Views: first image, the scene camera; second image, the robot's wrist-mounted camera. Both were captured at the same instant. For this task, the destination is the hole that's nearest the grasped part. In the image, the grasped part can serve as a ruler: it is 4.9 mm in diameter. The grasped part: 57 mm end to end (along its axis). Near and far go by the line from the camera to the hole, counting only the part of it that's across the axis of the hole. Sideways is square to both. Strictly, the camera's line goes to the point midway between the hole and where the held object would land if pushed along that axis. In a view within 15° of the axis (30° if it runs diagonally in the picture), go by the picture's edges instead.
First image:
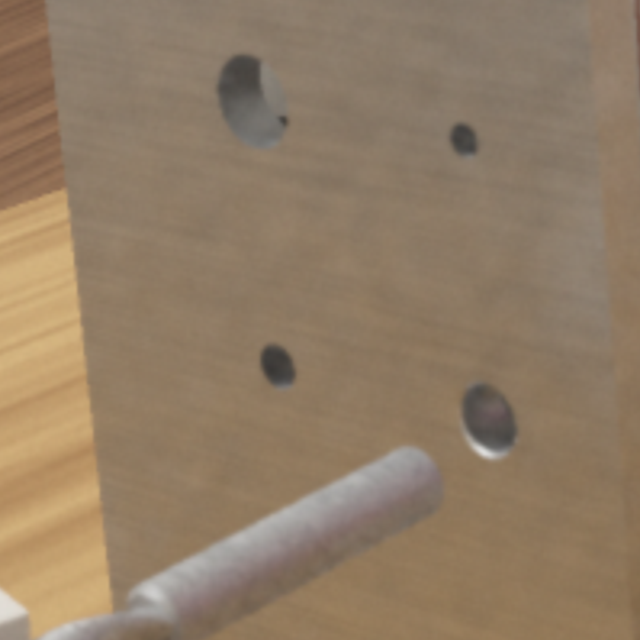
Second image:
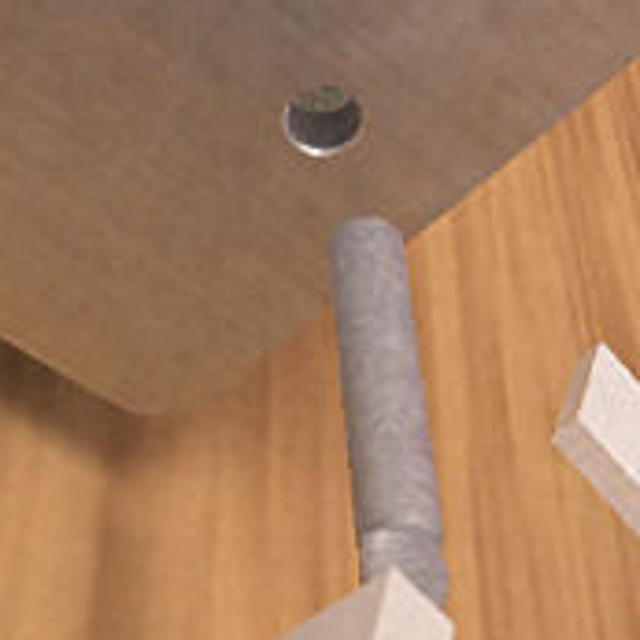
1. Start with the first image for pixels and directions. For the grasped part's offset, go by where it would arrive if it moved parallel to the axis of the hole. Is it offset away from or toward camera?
Toward
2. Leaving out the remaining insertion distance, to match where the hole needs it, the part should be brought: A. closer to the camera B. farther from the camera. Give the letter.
B
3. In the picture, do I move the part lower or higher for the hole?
Move it higher in the picture.
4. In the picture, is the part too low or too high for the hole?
It's too low in the picture.
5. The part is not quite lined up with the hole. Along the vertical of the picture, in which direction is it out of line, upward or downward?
Downward
